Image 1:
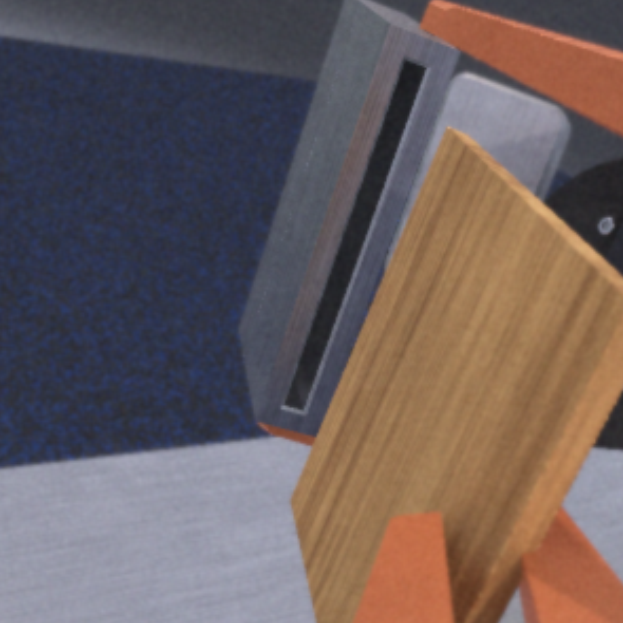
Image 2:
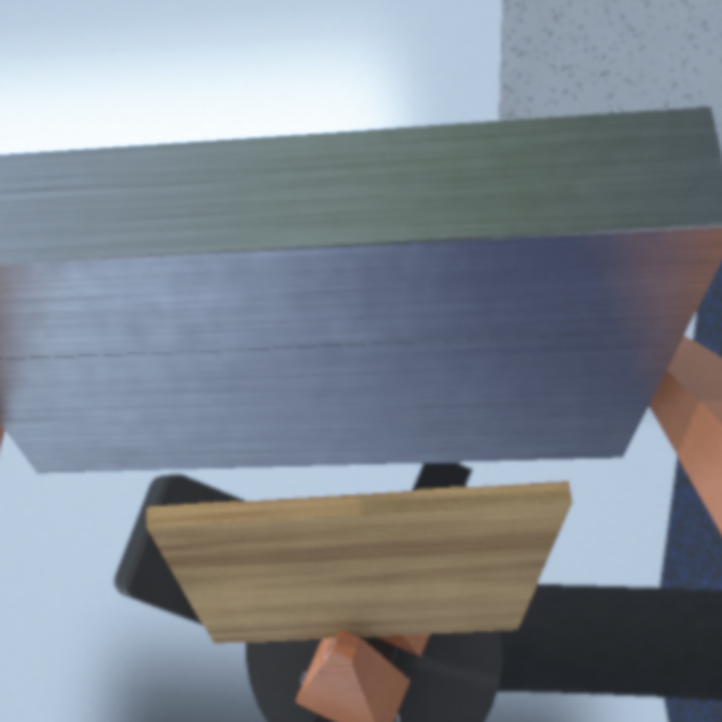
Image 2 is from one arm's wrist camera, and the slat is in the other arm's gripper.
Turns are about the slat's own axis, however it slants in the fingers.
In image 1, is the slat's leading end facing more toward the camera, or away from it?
away
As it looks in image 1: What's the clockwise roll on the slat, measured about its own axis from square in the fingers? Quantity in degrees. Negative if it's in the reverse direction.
28
